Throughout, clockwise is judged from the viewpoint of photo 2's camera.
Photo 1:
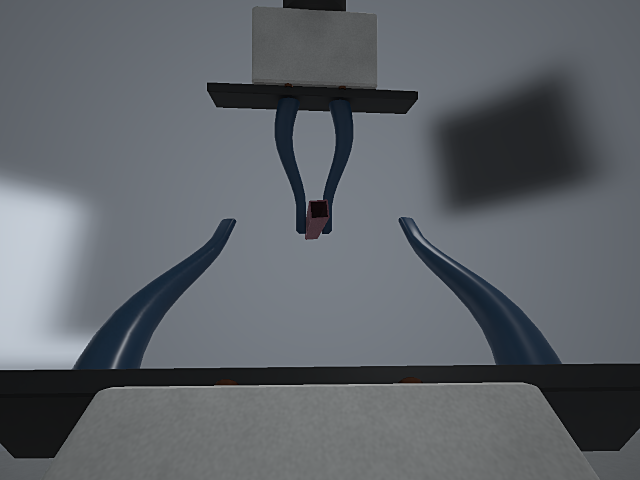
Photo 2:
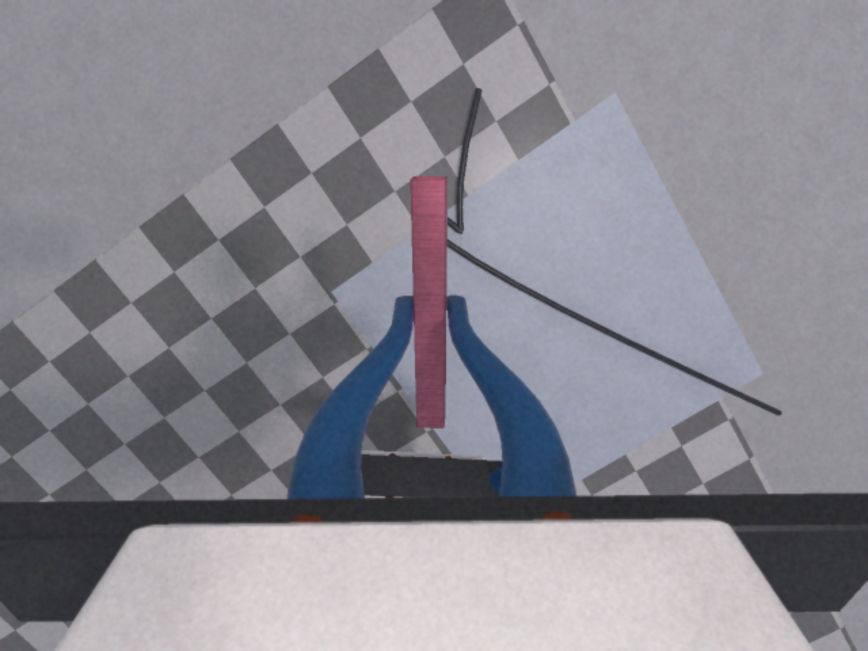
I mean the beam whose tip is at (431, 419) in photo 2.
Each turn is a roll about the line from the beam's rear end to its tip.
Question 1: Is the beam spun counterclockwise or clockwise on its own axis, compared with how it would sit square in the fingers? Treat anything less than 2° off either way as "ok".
clockwise

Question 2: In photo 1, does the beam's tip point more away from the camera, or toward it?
toward

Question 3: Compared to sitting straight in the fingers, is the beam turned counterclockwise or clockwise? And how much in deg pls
5° clockwise
